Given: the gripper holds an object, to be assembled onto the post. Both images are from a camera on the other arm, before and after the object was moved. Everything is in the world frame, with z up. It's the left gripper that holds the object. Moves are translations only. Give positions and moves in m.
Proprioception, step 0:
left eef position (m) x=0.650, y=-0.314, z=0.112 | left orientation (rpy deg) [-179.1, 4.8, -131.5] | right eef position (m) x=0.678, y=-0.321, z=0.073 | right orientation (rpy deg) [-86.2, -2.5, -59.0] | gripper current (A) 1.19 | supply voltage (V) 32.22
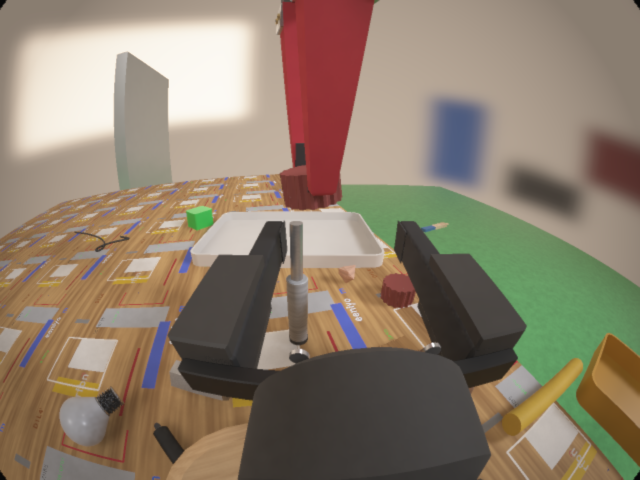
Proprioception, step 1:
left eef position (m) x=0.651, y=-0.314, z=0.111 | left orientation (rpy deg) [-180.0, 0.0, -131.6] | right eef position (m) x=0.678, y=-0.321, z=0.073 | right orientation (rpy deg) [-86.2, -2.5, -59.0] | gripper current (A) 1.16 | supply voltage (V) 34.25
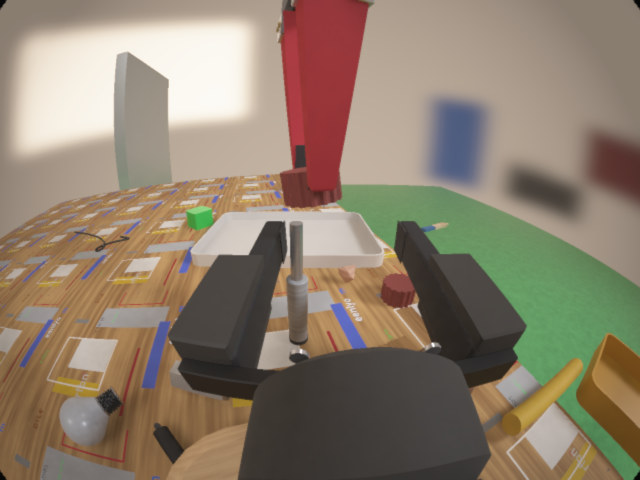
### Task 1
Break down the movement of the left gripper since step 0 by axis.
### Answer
x=0.001, y=0.000, z=-0.001

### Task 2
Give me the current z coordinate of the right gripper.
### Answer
0.073 m
